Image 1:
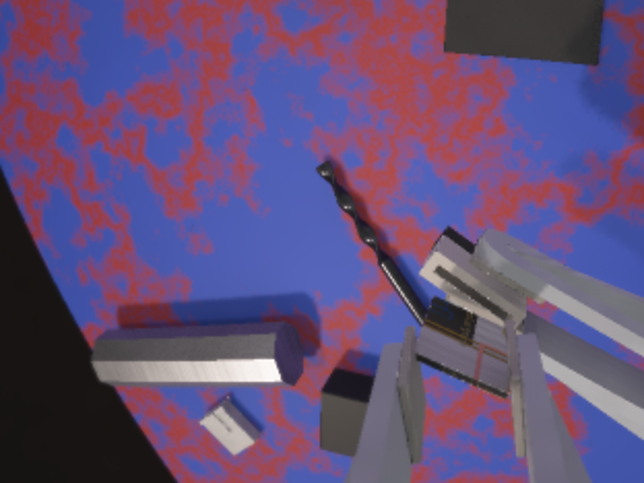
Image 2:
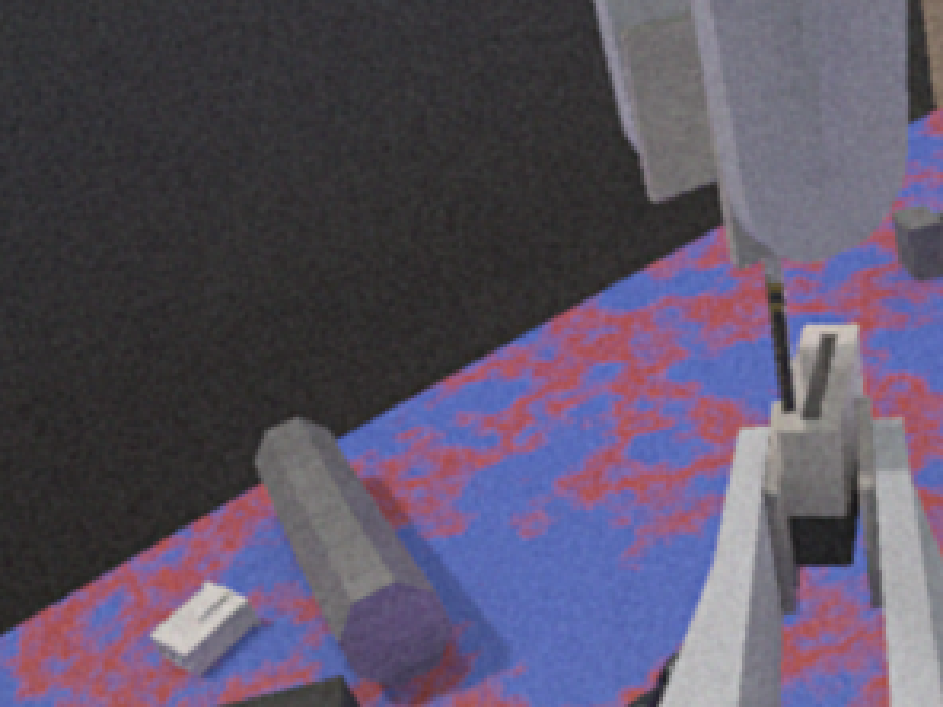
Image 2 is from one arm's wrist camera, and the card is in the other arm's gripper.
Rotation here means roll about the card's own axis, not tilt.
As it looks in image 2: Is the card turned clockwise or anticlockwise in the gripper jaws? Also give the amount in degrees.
Clockwise, 30°
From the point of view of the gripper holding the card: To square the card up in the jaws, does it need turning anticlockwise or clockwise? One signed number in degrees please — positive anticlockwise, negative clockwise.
30
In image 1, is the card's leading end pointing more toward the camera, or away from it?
Away
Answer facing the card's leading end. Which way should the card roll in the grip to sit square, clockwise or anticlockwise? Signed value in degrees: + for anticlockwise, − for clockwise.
-30
